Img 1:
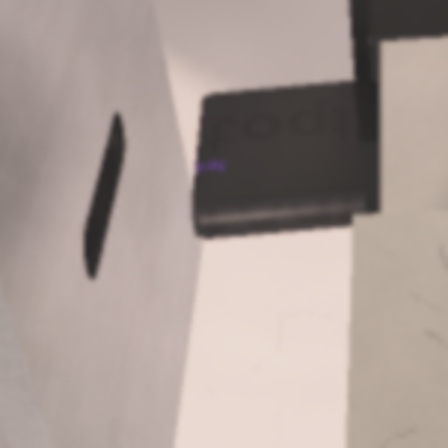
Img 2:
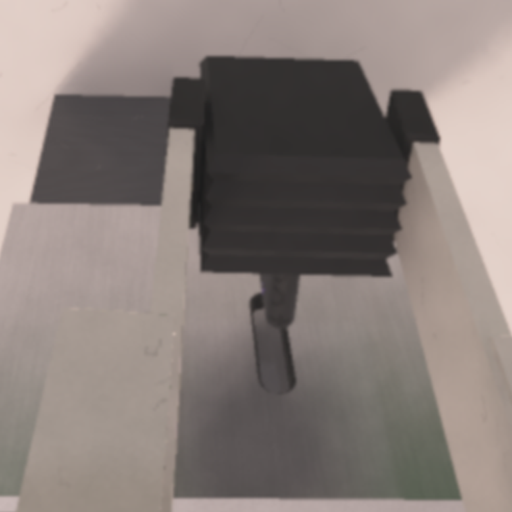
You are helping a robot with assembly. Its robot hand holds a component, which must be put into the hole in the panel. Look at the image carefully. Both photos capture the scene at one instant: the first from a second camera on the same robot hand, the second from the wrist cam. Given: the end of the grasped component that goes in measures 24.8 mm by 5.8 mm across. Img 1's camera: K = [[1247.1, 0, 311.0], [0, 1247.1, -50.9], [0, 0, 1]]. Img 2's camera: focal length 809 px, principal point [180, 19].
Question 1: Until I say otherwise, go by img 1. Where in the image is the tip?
[199, 163]
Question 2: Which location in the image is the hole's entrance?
[105, 191]
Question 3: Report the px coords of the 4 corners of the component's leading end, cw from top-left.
[202, 89], [208, 122], [197, 245], [190, 210]
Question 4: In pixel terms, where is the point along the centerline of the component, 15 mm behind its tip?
[318, 152]
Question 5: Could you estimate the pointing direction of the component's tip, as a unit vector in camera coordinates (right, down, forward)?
[-0.99, 0.10, 0.04]
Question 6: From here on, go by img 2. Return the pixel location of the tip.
[273, 285]
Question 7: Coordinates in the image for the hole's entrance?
[271, 339]
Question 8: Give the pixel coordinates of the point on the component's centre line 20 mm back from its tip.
[282, 207]
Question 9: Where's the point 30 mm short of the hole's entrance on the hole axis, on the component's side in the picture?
[285, 229]
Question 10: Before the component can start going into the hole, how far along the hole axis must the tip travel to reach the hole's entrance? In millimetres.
11.3 mm
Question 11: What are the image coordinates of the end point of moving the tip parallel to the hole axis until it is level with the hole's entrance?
[269, 324]
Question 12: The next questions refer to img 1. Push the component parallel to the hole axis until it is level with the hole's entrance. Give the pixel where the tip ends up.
[111, 169]
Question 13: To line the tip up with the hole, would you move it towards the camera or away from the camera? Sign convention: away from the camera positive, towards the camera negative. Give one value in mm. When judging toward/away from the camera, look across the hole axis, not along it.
-3.0
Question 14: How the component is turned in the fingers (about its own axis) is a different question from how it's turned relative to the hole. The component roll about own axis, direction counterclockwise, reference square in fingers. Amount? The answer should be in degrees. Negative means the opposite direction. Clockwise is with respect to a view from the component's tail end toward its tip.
+3
